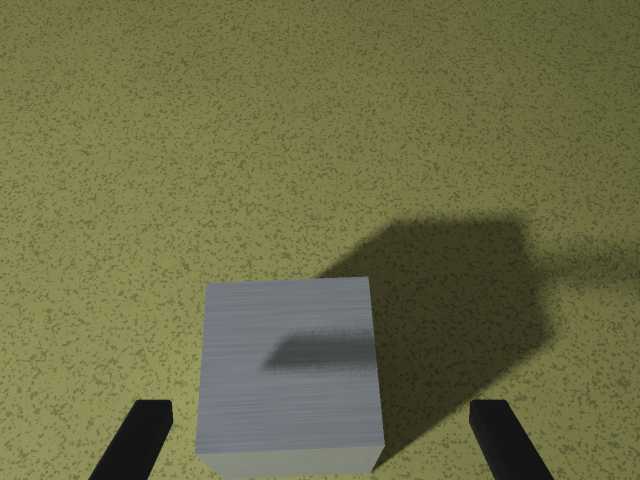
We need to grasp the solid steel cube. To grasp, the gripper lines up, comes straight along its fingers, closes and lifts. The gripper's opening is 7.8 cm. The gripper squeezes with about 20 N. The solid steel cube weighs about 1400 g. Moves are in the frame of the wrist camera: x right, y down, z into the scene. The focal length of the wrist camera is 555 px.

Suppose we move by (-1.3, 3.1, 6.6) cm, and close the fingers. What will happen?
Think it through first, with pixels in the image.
Open fingertips: (185, 439) and (389, 439)
Their height above the table: 0.7 cm
Way in: clear.
The fingers overlap it by 2.1 cm from their tips.
Width at the pads: 5.5 cm
Once gripped, the pads press on it head-on.
Weight: about 1400 g
Center of mass: (292, 382)
That's more twist than the pads can resist.
Answer: It swings in the fingers, since they grip too far from its center of mass.
